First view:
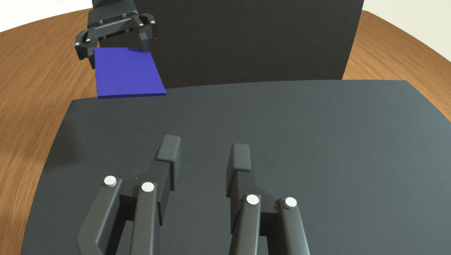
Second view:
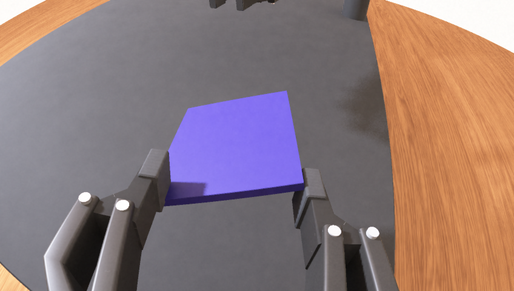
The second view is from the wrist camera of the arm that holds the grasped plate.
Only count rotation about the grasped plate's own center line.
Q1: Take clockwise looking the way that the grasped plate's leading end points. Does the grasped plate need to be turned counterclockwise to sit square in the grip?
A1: no
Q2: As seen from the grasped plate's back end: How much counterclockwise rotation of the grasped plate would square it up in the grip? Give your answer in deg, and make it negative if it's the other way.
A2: -19
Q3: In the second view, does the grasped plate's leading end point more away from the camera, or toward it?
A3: away
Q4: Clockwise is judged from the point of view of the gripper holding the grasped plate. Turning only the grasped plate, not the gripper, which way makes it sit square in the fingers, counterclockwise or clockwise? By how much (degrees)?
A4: 19° clockwise
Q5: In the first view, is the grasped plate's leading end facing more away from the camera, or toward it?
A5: toward
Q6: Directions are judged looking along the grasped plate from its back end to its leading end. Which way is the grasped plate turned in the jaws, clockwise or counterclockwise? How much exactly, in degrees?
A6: 19° counterclockwise
